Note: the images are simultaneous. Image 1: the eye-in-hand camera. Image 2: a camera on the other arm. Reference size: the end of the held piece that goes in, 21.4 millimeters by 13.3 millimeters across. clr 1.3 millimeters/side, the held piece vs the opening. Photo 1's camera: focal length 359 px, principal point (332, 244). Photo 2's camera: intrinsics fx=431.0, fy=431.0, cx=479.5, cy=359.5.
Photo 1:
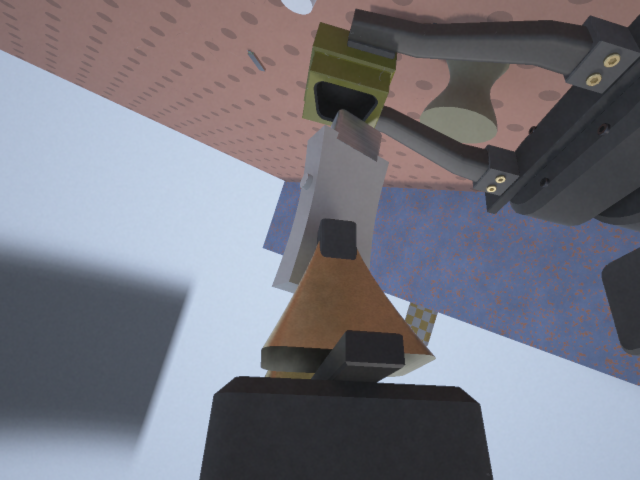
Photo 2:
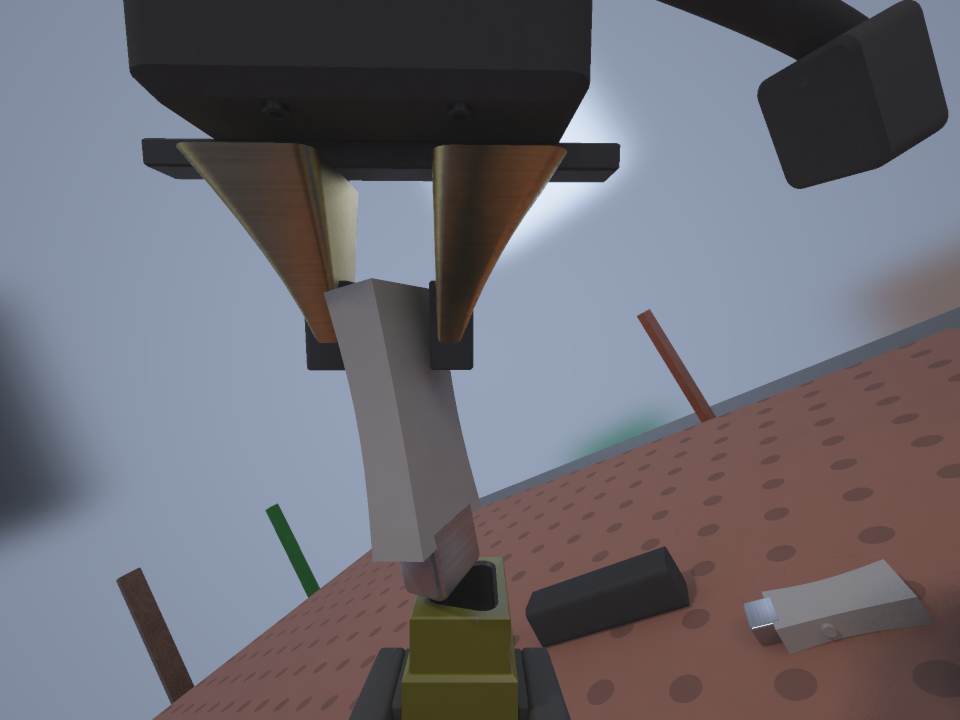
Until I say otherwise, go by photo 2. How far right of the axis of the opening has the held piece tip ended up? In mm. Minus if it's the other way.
-5.5

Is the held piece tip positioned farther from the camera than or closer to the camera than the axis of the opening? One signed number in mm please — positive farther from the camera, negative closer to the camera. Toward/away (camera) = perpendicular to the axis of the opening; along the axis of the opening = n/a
-6.0

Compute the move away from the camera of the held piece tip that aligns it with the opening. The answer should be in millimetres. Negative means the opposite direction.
6.0

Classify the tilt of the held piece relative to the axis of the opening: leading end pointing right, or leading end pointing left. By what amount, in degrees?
11° right

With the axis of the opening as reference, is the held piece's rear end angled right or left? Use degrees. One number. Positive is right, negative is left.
-11

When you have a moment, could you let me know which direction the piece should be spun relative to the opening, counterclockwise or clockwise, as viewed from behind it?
Counterclockwise

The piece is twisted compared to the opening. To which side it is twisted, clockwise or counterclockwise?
Clockwise
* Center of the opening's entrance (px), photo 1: (342, 106)
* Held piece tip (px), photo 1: (353, 128)
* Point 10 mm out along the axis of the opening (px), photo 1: (339, 123)
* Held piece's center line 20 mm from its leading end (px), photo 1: (345, 169)
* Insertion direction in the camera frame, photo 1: [0.14, -0.84, 0.52]
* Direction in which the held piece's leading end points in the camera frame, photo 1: [0.18, -0.92, 0.35]
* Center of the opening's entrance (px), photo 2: (462, 582)
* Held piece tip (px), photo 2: (441, 576)
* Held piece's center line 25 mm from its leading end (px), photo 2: (423, 476)
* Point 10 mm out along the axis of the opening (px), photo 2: (462, 544)
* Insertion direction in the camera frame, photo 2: [0.00, 1.00, -0.01]
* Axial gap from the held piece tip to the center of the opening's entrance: 4.8 mm
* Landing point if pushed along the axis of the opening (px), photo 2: (441, 595)
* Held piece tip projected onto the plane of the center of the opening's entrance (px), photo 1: (354, 120)
